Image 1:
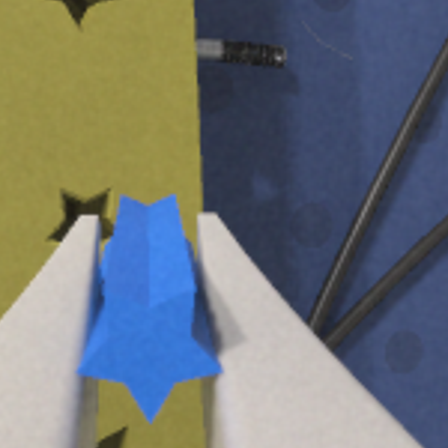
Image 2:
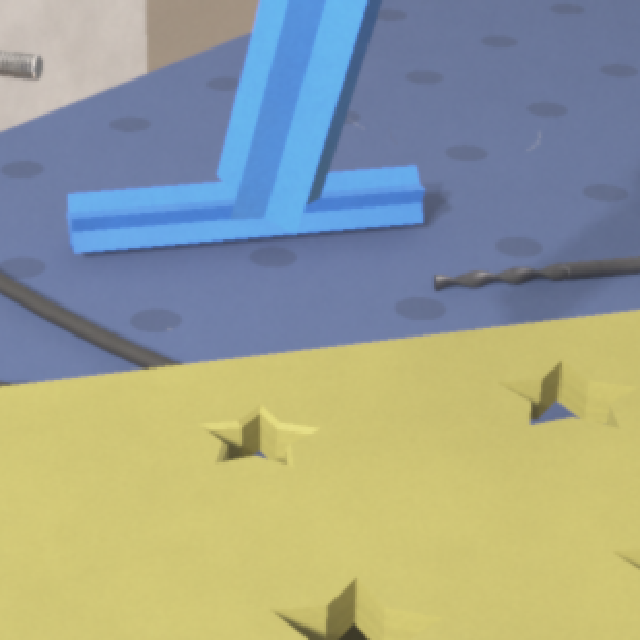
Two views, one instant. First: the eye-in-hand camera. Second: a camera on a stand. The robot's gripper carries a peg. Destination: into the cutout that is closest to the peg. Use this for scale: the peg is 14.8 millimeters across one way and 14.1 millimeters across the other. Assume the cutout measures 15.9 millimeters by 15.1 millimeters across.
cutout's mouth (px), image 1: [88, 225]
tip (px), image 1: [148, 230]
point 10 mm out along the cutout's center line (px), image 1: [102, 225]
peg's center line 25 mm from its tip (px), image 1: [148, 252]
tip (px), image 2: [267, 197]
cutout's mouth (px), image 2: [257, 436]
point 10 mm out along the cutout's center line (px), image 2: [258, 379]
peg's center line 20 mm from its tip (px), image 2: [300, 81]
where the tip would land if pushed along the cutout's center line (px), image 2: [264, 439]
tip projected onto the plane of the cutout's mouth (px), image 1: [83, 229]
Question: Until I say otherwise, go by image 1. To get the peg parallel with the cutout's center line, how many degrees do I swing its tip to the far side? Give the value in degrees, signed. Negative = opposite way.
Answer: -19
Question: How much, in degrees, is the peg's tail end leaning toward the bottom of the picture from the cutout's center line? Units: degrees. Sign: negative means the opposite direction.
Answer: 8
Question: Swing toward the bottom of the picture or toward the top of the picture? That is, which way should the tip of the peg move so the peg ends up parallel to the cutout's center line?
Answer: down
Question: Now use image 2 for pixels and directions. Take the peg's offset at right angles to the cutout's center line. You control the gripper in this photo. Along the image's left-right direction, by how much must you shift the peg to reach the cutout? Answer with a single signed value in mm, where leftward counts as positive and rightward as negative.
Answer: +1.0 mm
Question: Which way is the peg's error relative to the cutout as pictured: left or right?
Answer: Right
